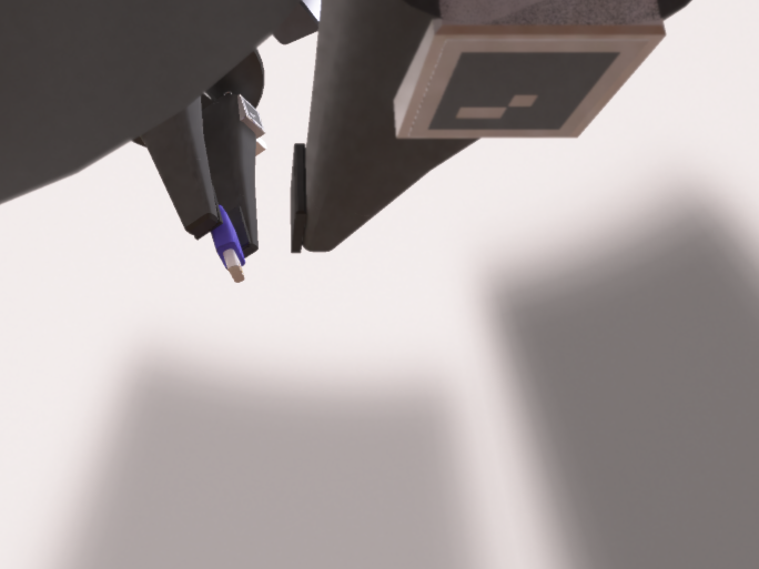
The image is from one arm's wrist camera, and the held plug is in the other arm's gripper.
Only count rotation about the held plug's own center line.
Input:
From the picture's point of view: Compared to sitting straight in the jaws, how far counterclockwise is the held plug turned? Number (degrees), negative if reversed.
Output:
-19

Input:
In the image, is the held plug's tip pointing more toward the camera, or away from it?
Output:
toward
